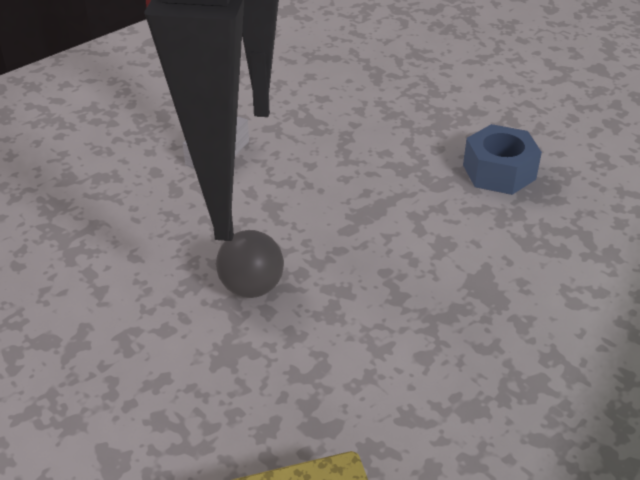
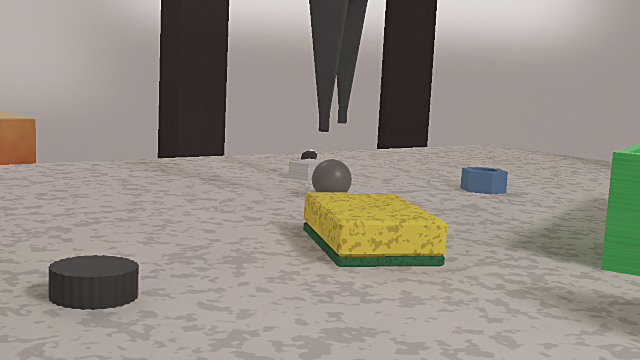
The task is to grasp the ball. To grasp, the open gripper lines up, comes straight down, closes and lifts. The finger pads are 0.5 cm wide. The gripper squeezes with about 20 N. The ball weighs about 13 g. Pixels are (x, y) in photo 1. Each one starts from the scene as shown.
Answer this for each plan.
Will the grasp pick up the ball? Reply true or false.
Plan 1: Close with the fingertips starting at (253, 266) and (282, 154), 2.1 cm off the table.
false
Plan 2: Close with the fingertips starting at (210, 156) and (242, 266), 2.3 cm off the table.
false
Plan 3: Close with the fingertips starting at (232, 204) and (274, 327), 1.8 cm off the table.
true
